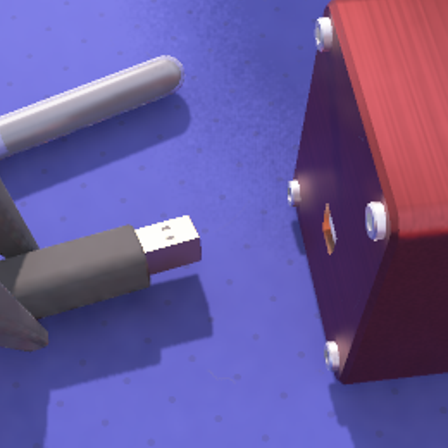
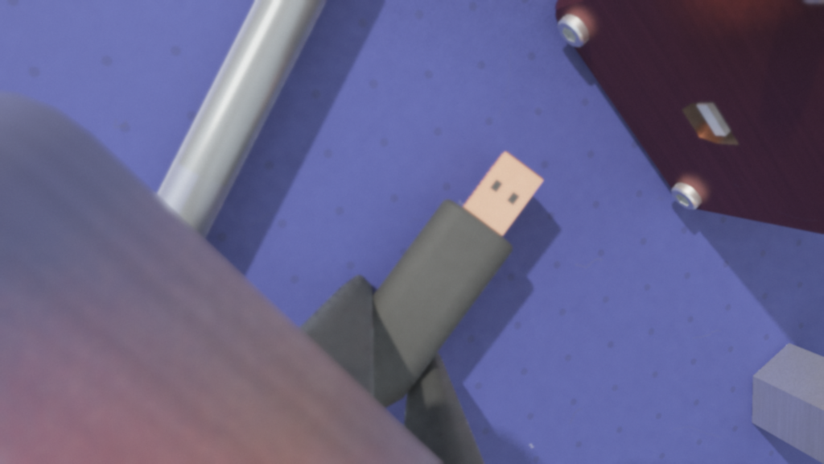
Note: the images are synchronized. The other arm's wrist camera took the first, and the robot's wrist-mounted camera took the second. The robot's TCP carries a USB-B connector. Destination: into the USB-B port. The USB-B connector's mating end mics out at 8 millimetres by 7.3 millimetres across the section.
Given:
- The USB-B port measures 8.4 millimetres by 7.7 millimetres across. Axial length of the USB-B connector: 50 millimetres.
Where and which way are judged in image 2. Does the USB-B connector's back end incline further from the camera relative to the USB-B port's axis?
yes
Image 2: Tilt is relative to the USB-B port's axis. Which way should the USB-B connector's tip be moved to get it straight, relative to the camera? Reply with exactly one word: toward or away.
away
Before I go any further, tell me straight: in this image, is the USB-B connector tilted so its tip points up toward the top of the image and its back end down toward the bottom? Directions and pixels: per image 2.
Yes
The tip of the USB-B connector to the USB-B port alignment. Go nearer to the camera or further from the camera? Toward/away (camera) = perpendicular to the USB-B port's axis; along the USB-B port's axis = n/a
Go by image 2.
nearer
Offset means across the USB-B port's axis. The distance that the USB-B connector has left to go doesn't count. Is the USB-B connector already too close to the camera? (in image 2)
No
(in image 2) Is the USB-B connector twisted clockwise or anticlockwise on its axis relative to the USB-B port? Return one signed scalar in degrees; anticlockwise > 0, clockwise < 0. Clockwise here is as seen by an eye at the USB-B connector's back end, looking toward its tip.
19
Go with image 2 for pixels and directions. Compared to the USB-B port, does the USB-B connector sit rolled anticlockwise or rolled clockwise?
anticlockwise
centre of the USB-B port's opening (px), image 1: [328, 231]
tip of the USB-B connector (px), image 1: [196, 239]
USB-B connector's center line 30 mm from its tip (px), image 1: [57, 278]
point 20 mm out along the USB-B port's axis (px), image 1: [225, 242]
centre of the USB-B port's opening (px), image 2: [707, 123]
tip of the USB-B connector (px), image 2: [521, 166]
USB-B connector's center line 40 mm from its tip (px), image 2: [382, 353]
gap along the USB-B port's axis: 24 mm
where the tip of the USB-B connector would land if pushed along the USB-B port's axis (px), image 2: [615, 74]
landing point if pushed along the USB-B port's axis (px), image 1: [307, 227]
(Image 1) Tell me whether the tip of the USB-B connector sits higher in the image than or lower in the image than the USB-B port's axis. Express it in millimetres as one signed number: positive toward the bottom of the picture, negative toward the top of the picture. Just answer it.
-1
